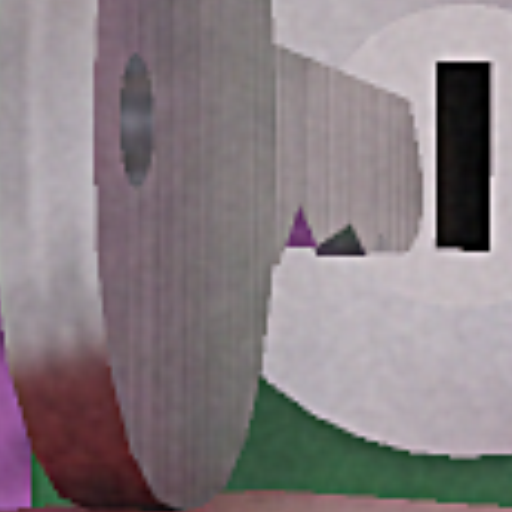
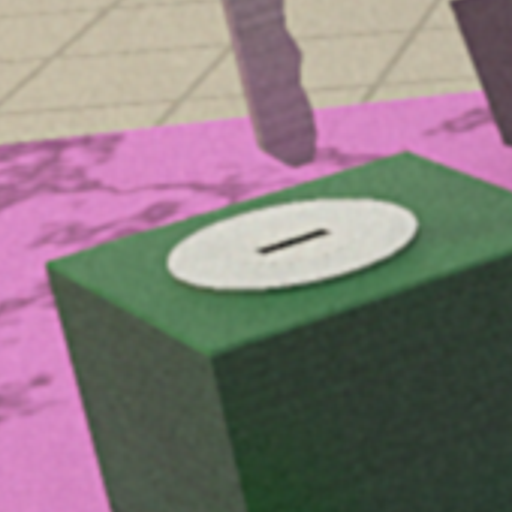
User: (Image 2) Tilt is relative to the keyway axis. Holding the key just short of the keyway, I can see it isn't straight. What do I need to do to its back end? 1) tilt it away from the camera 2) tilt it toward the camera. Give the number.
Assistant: 1
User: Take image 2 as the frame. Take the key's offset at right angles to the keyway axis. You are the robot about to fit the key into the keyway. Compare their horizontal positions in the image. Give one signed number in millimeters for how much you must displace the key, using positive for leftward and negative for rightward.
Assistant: +3 mm
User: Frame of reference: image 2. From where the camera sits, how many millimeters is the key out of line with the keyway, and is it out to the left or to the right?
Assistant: 3 mm, to the right
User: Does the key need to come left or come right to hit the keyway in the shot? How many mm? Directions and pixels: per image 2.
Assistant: Left, 3 mm
